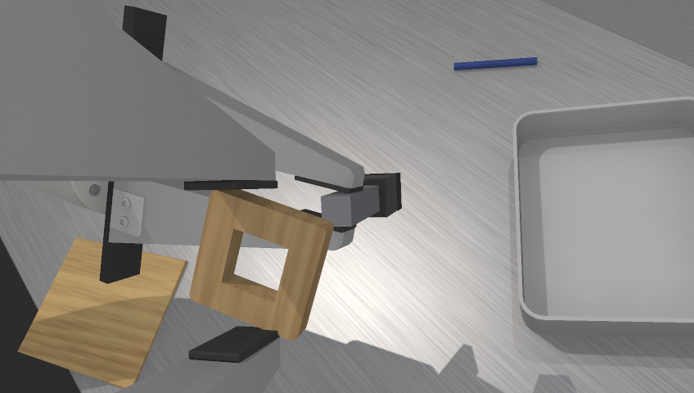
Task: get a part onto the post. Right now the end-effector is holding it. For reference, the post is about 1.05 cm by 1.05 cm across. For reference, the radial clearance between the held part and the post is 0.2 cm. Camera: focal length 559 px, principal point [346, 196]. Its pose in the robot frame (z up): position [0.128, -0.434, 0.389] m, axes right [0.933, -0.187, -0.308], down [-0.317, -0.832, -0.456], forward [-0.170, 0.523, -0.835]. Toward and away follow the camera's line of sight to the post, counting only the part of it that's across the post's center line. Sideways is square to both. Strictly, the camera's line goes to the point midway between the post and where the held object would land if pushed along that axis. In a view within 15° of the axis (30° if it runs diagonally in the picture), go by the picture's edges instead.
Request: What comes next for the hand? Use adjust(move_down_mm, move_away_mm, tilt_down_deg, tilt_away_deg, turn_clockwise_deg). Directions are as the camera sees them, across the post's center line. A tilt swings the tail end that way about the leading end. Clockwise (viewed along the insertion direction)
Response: adjust(-3.6, -3.8, -5, -2, -20)
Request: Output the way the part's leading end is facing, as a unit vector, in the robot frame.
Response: [0.15, 0.60, -0.79]
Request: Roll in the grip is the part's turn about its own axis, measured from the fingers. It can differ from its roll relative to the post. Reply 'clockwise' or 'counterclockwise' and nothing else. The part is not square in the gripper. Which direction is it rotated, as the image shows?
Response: clockwise
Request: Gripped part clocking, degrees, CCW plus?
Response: -19.8°
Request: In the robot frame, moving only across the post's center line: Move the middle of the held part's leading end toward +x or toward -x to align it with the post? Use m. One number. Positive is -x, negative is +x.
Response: -0.0034
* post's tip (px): [336, 211]
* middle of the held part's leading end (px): [265, 257]
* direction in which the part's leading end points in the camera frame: [0.27, -0.19, 0.94]
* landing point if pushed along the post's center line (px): [330, 225]
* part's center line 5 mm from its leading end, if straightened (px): [256, 262]
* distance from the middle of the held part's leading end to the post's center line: 0.0052 m
